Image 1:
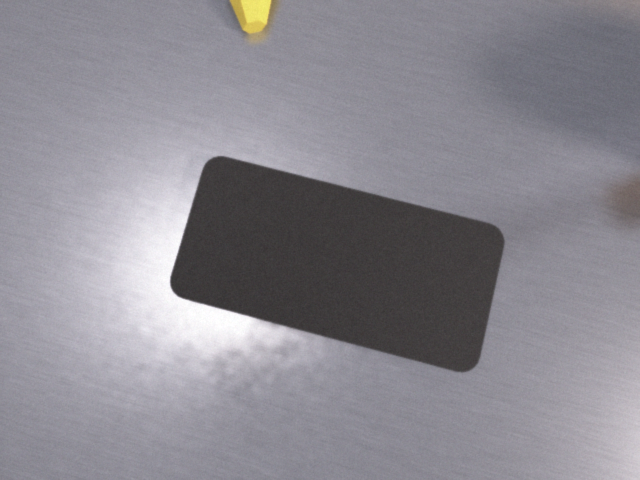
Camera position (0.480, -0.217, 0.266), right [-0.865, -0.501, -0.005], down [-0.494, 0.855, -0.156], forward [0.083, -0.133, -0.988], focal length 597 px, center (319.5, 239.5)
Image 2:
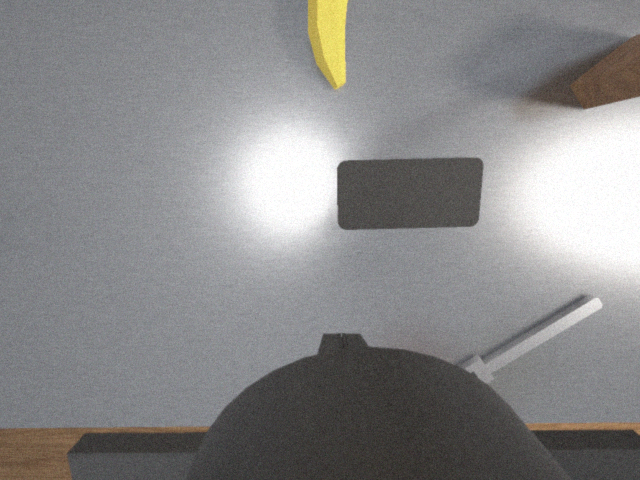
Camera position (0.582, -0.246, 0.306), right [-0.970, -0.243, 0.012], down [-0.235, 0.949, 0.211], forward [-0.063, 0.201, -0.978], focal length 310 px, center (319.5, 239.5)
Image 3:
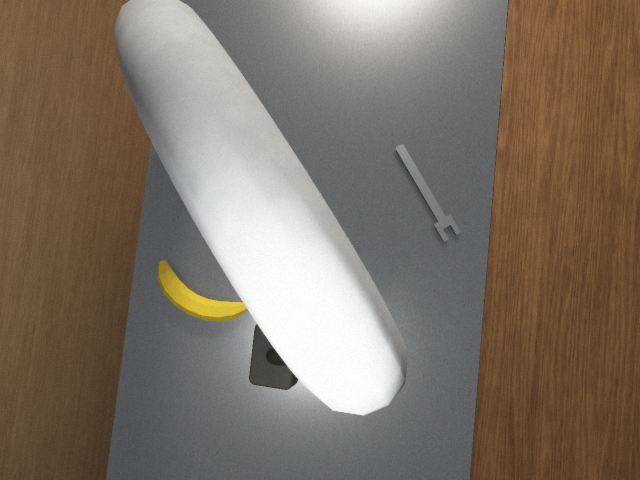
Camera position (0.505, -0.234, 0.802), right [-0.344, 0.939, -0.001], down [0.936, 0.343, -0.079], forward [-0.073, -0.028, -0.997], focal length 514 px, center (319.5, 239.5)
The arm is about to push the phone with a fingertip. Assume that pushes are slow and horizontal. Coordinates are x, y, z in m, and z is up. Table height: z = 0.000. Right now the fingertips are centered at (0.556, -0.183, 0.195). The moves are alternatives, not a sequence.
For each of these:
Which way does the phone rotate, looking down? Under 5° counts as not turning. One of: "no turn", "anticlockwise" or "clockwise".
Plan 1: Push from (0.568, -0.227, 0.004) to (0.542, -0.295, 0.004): clockwise
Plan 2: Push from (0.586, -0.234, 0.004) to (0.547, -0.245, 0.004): no turn
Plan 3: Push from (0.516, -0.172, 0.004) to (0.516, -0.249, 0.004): clockwise
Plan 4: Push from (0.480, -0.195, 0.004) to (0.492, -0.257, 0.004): no turn
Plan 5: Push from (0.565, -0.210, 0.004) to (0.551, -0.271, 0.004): clockwise
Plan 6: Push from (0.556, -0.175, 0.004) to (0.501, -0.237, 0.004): clockwise
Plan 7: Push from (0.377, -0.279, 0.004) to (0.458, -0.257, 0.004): no turn
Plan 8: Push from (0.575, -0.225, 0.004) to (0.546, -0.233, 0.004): no turn
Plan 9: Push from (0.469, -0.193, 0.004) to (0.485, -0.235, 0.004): no turn
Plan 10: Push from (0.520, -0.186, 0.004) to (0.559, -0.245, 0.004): clockwise
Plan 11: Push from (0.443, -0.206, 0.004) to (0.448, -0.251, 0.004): anticlockwise
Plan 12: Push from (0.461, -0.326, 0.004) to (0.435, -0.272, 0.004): clockwise
